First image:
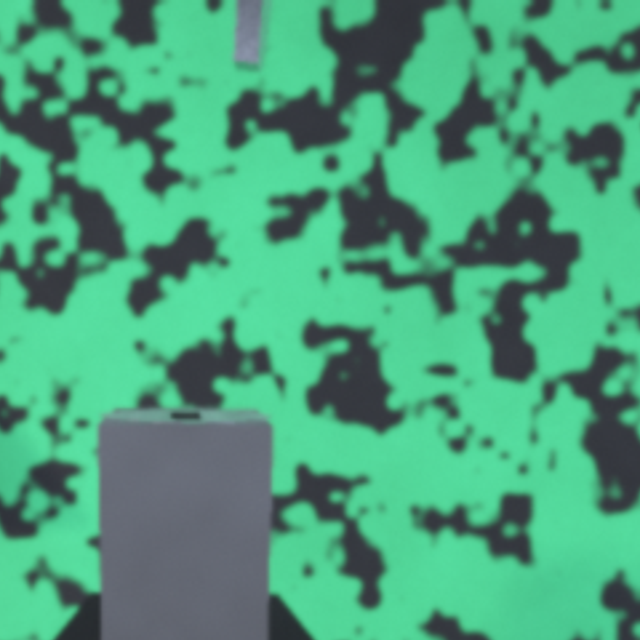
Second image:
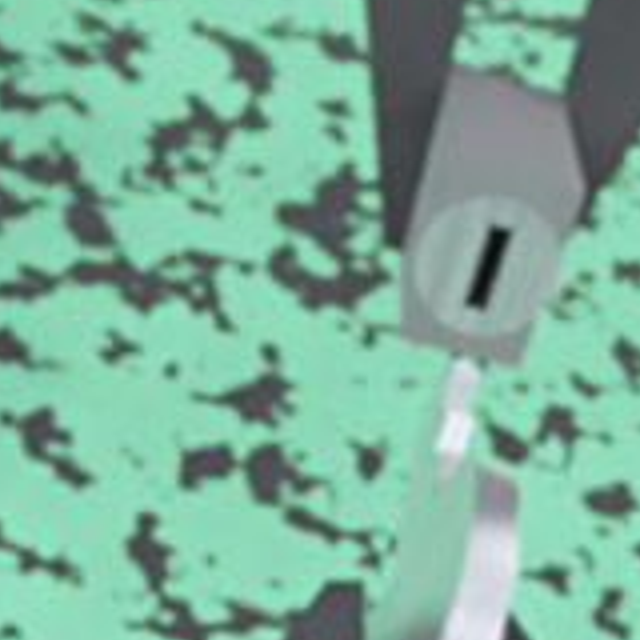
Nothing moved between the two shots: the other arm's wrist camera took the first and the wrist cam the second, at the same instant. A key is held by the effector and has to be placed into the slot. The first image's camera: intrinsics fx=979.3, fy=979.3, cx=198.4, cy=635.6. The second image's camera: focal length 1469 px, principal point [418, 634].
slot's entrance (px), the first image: [185, 415]
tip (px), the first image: [247, 66]
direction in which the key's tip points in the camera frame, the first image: [-0.10, 0.95, 0.28]
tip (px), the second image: [451, 374]
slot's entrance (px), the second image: [488, 268]
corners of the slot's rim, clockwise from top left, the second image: [490, 222], [514, 229], [486, 312], [462, 306]
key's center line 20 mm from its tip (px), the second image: [433, 497]
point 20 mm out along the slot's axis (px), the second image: [497, 363]
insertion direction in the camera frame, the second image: [0.00, -0.61, 0.79]
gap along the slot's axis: 26 mm
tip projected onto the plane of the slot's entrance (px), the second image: [446, 249]
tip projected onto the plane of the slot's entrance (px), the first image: [240, 417]

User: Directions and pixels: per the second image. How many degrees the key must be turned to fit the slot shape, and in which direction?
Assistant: 8.5° counterclockwise

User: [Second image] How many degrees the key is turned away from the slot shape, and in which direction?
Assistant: 8.5° clockwise

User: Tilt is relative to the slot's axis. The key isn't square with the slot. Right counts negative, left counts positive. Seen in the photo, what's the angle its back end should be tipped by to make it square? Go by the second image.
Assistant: -4.8°

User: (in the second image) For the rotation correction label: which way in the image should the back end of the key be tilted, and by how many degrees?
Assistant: Right, 4.8°

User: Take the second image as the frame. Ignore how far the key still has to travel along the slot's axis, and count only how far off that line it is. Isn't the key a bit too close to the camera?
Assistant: Yes

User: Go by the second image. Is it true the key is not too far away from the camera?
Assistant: Yes

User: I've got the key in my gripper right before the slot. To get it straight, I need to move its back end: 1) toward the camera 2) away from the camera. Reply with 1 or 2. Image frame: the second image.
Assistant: 2

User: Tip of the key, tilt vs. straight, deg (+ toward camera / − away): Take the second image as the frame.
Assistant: -1.7°

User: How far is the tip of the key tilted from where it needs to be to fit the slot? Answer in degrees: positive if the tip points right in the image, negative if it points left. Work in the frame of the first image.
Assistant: -5.1°

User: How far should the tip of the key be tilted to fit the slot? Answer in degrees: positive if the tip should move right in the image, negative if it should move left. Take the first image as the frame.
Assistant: +5.1°

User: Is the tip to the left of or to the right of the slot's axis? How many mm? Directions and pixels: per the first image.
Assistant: 5 mm right

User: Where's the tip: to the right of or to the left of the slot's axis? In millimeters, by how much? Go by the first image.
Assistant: 5 mm right

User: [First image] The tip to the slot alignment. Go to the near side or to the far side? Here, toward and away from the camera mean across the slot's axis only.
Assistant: far side

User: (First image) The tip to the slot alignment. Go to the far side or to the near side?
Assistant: far side
